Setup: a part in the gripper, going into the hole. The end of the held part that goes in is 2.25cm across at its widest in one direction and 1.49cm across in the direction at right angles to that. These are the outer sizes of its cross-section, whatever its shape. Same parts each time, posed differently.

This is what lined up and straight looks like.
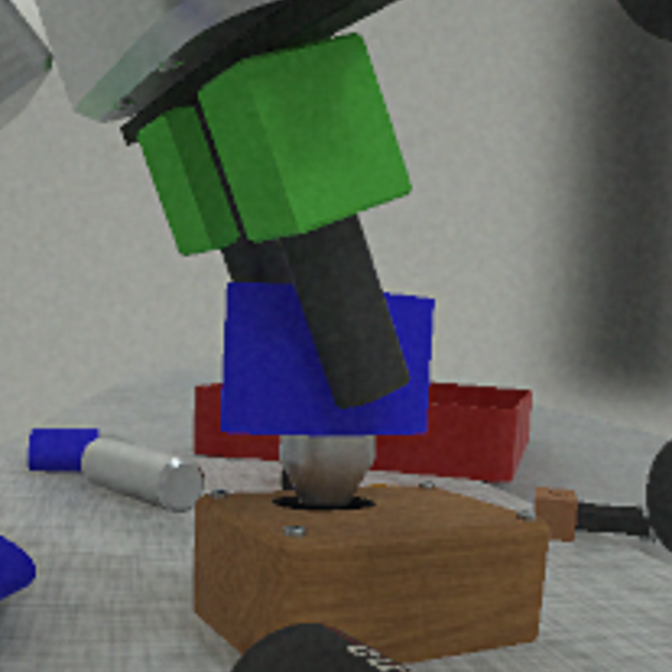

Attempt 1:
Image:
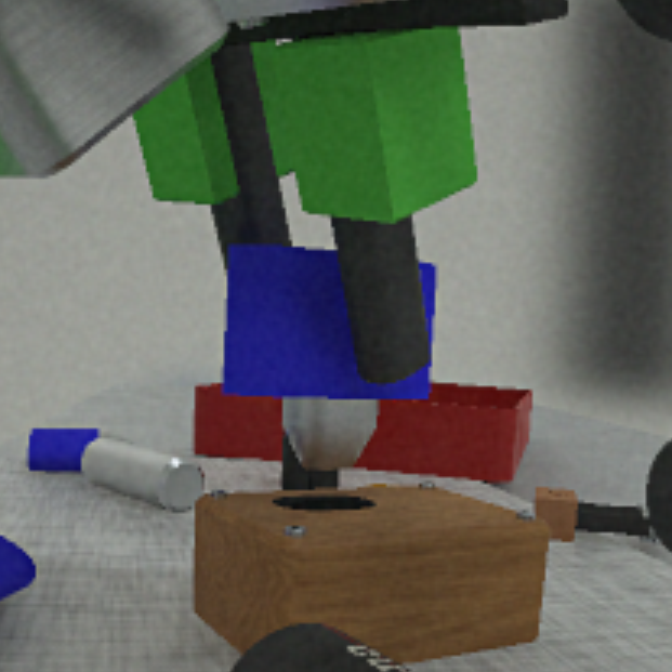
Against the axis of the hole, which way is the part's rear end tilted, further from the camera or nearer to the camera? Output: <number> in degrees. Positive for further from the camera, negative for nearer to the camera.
0
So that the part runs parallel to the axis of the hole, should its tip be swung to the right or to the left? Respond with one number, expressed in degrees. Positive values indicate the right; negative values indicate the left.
0
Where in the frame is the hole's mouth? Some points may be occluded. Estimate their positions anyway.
(324, 502)
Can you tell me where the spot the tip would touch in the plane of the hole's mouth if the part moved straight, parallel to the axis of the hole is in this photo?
(325, 502)
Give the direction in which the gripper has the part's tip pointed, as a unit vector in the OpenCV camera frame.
[-0.06, 0.98, 0.18]

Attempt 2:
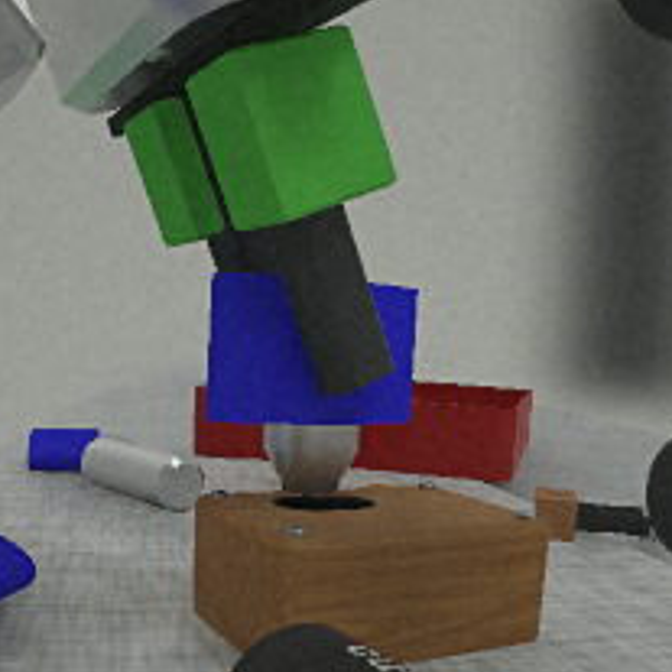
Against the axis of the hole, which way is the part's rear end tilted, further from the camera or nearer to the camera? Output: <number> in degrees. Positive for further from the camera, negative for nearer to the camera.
0
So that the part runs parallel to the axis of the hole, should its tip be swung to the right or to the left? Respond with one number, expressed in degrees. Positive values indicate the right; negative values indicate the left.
0
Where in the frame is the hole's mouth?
(324, 502)
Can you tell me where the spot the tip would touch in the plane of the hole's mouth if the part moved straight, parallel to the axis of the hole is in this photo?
(309, 500)
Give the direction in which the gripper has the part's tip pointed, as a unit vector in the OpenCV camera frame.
[-0.06, 0.98, 0.18]

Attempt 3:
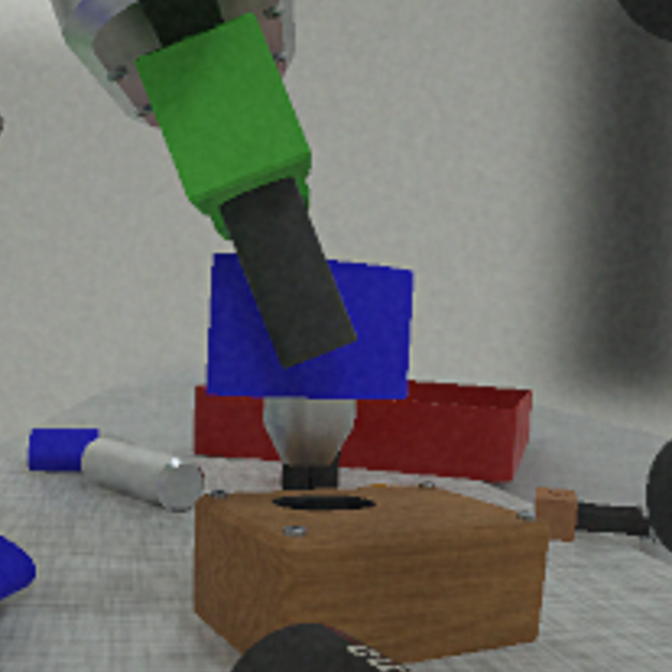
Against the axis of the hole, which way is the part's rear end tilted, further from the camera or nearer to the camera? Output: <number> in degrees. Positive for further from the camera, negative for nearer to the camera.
0
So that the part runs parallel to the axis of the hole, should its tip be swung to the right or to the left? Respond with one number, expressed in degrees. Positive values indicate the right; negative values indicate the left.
0
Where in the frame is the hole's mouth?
(324, 502)
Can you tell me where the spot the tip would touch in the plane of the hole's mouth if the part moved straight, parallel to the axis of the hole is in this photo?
(305, 493)
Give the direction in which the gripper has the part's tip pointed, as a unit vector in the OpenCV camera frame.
[-0.06, 0.98, 0.18]

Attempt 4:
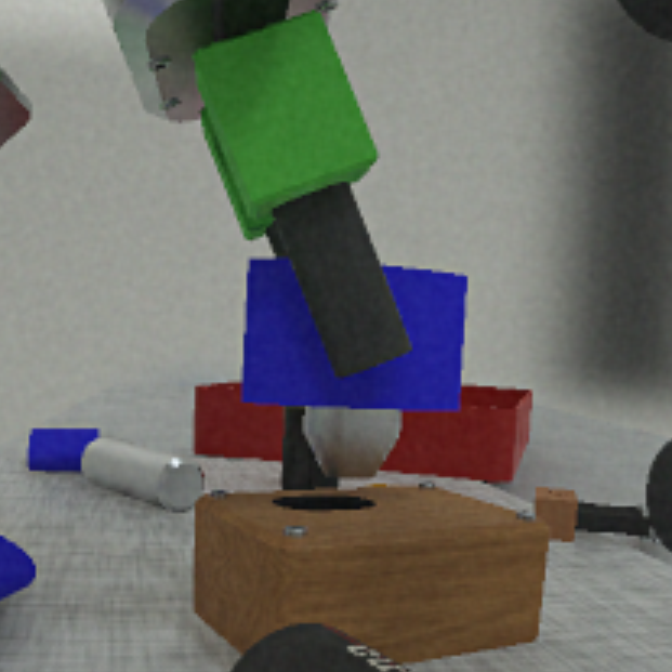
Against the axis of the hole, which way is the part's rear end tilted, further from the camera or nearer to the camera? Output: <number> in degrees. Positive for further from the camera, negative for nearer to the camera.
0
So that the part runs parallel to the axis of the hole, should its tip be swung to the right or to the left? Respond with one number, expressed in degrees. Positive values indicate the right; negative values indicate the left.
0
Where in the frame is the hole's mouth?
(324, 502)
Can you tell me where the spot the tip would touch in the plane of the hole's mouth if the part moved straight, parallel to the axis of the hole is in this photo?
(347, 501)
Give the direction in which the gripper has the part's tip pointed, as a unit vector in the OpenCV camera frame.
[-0.06, 0.98, 0.18]
